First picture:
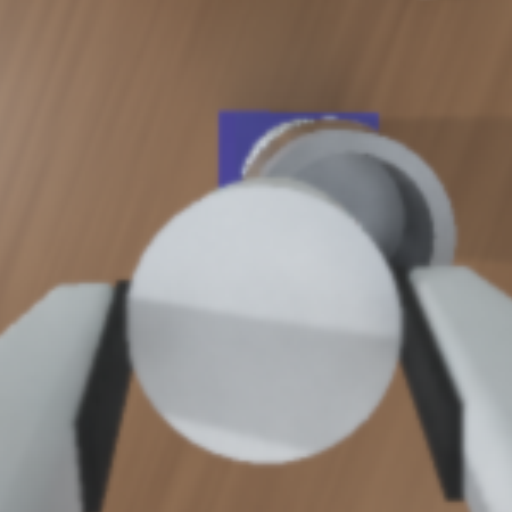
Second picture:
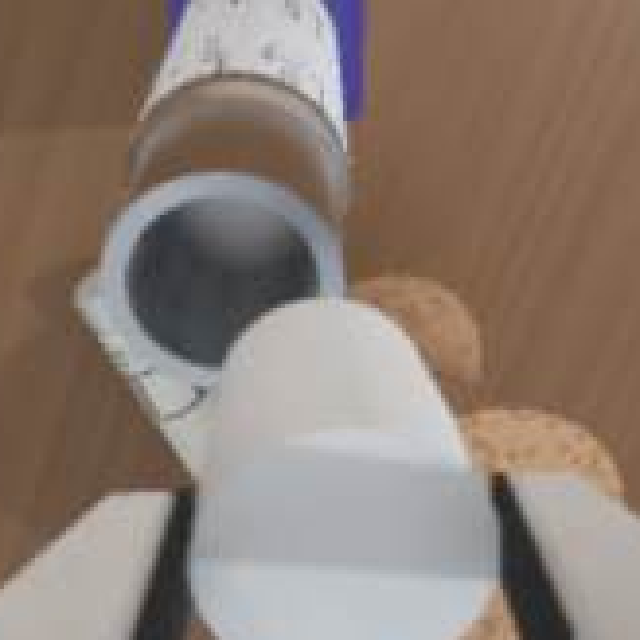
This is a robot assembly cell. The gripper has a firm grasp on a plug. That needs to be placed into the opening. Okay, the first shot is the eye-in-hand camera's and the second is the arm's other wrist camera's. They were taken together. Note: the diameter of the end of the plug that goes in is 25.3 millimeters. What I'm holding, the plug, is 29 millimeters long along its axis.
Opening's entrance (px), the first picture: [351, 235]
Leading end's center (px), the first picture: [272, 264]
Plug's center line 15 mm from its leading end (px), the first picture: [268, 291]
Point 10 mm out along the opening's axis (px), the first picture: [358, 243]
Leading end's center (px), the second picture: [322, 390]
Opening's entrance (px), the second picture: [222, 285]
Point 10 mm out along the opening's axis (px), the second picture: [217, 322]
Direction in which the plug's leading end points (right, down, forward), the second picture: [-0.06, -0.38, 0.92]
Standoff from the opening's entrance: 26.6 mm
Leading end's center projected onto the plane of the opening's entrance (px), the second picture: [318, 281]
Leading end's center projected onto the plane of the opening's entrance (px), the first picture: [269, 239]
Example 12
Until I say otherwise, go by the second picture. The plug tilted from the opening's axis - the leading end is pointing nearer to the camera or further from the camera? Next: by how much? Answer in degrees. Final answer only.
3° further
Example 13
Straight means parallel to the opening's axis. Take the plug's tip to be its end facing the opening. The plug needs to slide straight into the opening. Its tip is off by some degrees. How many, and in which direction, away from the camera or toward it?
3 degrees, away from the camera.
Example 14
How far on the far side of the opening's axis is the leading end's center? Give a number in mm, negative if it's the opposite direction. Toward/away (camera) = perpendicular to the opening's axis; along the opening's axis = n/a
-1.5
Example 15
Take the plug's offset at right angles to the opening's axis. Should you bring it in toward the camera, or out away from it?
Out away from it
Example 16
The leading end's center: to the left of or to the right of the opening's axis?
Right
